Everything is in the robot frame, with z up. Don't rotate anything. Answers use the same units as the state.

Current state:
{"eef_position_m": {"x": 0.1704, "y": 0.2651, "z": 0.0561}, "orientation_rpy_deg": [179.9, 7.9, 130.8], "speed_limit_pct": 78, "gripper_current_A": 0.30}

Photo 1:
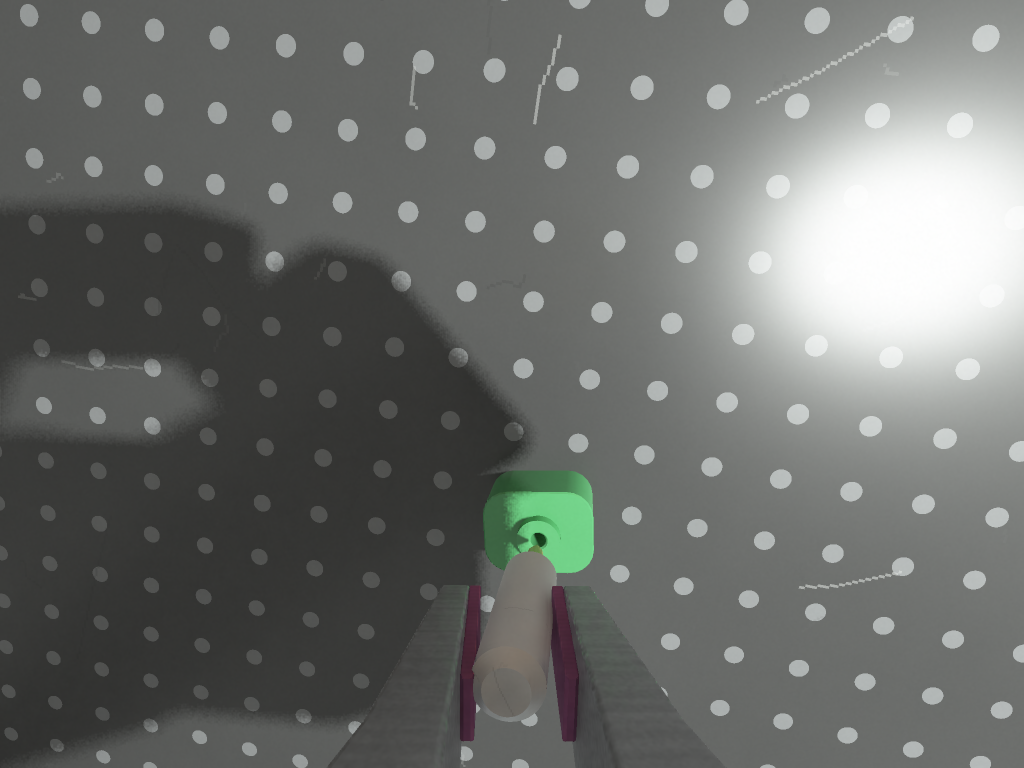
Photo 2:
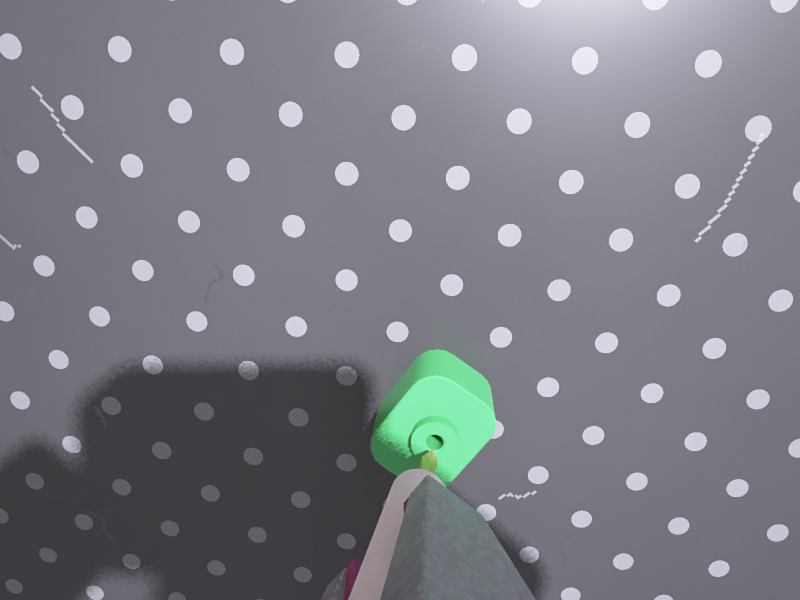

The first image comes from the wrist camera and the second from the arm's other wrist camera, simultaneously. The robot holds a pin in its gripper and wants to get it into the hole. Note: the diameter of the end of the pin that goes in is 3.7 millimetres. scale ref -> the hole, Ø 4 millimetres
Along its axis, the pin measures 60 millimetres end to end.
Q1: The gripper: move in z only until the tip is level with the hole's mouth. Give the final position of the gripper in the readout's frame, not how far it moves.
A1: {"x": 0.1704, "y": 0.2651, "z": 0.0525}
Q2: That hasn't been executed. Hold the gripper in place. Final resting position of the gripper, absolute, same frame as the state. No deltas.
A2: {"x": 0.1704, "y": 0.2651, "z": 0.0561}
